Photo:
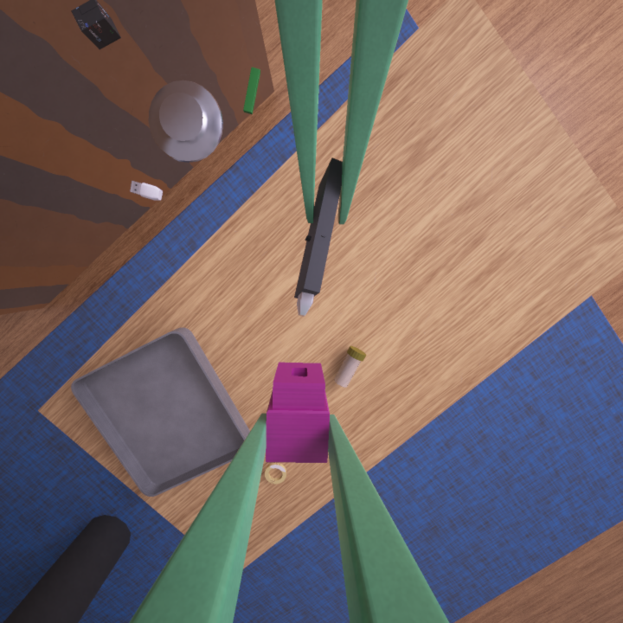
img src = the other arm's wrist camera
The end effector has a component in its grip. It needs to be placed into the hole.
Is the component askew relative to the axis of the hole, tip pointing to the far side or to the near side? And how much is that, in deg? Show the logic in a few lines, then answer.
If it were straight, the component would be seen about 82° from end-on
It's seen about 99° from end-on
Its back end leans 99 - 82 = 17° to the far side, so its tip points to the near side
So: 17° to the near side

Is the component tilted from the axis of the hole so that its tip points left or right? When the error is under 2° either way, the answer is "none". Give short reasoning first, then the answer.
Tip at (301, 315)
50 mm back along its center line: (330, 179)
If it were straight, that would be at (306, 148)
The difference has a component of 26.8 px right
At about 3.07 px/mm, that's 26.8 / 3.07 = 8.7 mm
Its back end leans asin(8.7 / 50) = 10° that way, so its tip points left
So: Left

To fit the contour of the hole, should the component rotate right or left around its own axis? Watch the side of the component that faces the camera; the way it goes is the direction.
Left

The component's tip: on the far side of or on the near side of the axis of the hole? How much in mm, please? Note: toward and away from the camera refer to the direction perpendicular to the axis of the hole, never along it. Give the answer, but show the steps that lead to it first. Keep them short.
Tip at (301, 315), hole at (299, 371)
Gap along the axis ≈ 17.8 mm
Pushed straight in, it lands at (299, 369)
Its miss has a component of 2.6 px to the far side
Scale that way ≈ 1.07 px/mm
Offset = 2.6 / 1.07 = 2.4 mm
So: 2.4 mm to the far side

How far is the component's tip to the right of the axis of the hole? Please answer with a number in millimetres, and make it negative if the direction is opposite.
+0.1

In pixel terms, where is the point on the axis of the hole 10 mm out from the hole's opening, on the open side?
(300, 341)

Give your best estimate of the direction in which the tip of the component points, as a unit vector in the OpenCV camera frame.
[-0.20, 0.96, -0.18]
